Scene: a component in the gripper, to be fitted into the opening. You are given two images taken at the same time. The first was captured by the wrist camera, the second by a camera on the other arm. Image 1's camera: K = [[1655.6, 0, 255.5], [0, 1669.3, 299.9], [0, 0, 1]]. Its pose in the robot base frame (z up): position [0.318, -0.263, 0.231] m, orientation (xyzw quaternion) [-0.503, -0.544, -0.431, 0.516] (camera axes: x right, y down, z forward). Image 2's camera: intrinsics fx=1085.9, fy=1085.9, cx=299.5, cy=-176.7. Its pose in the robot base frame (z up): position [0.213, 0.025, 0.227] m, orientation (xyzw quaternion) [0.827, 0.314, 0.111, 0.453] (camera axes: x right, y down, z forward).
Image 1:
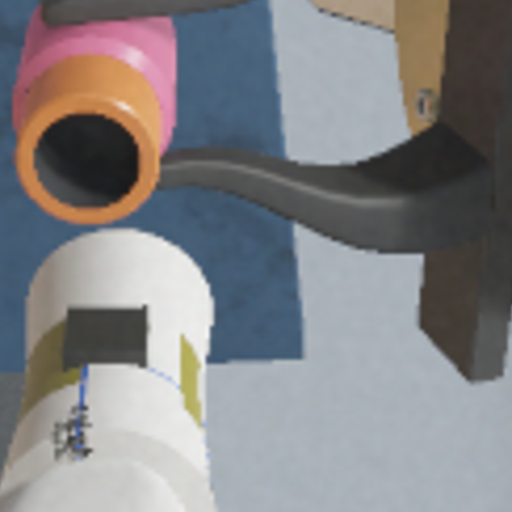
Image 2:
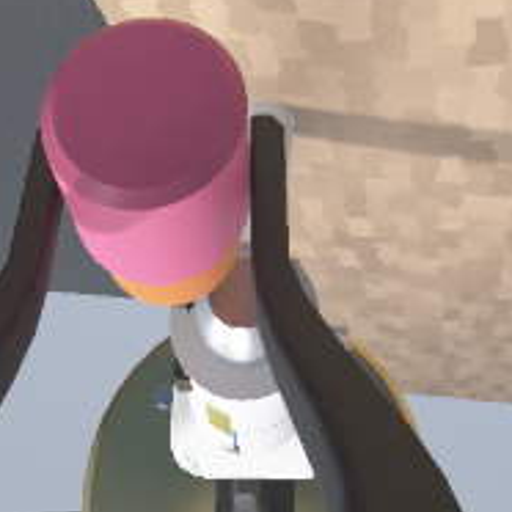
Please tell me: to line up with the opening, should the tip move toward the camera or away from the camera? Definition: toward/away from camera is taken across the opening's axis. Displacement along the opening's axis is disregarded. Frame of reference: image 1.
toward
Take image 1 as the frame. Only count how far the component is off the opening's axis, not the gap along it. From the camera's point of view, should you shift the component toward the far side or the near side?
The near side
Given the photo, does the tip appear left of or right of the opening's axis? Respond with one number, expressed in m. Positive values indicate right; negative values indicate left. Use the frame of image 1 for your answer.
0.005
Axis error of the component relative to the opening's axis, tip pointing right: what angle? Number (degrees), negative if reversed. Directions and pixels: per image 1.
0
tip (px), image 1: (123, 261)
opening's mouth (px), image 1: (87, 161)
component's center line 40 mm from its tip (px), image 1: (107, 489)
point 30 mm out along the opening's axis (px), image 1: (70, 303)
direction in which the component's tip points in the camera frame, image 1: [-0.03, -0.51, 0.86]
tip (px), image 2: (242, 292)
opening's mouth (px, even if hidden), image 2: (173, 234)
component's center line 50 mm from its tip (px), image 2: (252, 392)
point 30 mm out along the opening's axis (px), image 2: (190, 311)
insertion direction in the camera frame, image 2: [0.01, -0.64, -0.77]
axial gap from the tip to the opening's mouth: 0.008 m
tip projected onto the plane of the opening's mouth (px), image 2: (240, 269)
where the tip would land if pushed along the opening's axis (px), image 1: (125, 225)
